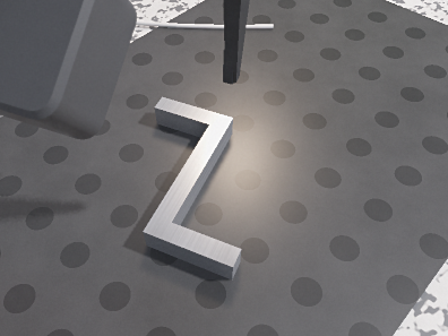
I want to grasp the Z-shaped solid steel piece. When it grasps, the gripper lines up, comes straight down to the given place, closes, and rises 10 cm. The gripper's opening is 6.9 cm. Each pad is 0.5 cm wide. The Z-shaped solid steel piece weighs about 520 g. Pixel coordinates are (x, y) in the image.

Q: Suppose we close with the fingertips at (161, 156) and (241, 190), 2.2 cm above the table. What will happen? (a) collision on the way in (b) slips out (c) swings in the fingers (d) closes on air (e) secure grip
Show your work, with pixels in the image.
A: Way in: clear.
Between the pads: nothing. They close 0.2 cm short of it.
Answer: d
